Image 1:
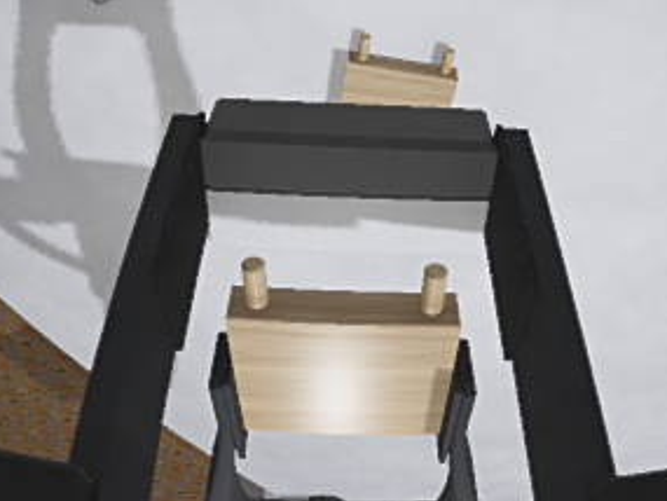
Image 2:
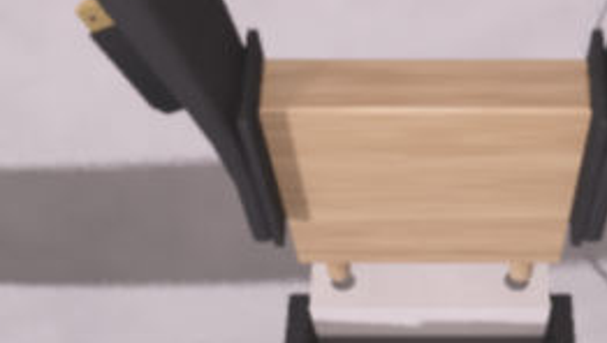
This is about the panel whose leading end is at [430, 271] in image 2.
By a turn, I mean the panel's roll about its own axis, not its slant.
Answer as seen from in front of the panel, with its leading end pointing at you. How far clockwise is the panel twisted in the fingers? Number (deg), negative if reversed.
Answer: 0
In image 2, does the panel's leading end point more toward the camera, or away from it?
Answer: Away
